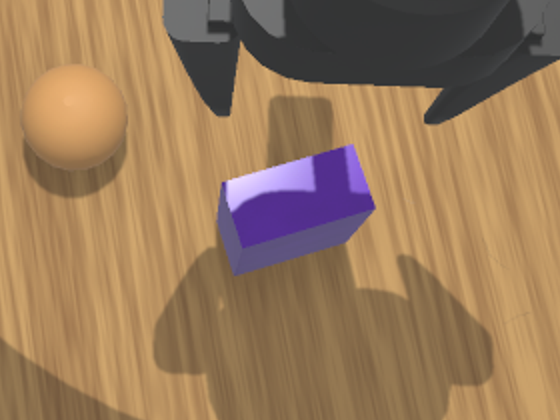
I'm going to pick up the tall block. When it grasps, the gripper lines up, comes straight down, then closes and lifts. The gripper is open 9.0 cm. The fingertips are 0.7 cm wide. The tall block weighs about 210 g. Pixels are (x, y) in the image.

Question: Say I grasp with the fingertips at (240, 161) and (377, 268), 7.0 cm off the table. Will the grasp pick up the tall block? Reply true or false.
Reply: true
